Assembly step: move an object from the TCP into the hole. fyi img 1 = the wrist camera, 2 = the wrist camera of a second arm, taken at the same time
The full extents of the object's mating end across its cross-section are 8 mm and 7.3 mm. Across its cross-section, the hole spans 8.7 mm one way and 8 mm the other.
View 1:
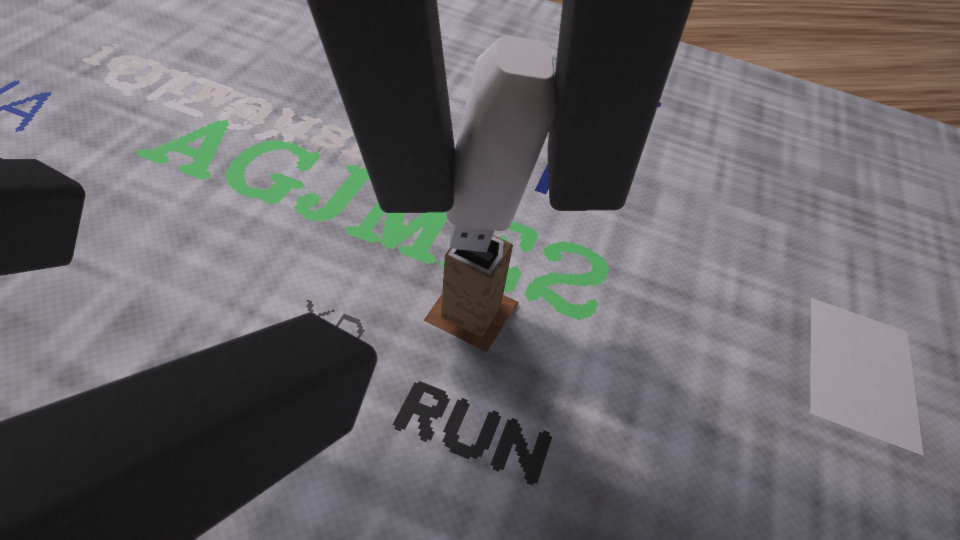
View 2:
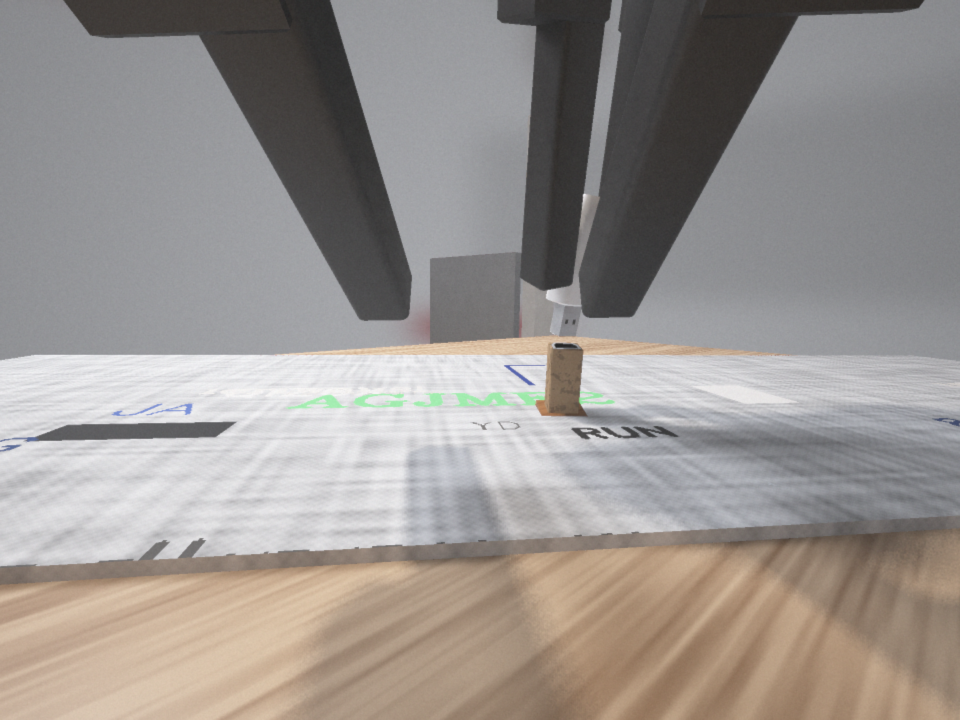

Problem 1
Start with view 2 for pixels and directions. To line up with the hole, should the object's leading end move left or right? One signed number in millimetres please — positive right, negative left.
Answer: 1.8
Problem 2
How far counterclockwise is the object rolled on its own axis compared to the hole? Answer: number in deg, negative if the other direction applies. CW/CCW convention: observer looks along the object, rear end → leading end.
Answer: 28
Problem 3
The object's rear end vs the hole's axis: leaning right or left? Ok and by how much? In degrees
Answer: Right, 7 deg
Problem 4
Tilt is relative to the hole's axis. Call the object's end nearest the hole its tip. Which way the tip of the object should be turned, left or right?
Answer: It should be turned to the right.
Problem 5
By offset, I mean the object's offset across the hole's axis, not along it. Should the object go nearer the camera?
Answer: No
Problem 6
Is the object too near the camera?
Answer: Yes
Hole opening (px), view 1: (479, 249)
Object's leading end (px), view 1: (468, 236)
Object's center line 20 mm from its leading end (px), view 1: (486, 178)
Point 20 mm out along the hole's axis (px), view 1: (487, 188)
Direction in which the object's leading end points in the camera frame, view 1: [-0.19, 0.51, 0.84]
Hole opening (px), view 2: (565, 345)
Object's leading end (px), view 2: (561, 334)
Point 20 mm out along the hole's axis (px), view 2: (569, 293)
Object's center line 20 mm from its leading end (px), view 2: (571, 281)
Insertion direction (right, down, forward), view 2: [-0.02, 0.96, 0.27]
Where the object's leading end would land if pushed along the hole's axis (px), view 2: (560, 346)
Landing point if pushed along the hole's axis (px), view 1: (466, 250)
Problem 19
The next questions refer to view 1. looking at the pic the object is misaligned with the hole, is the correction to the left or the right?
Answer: to the right
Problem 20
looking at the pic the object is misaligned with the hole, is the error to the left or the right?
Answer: to the left
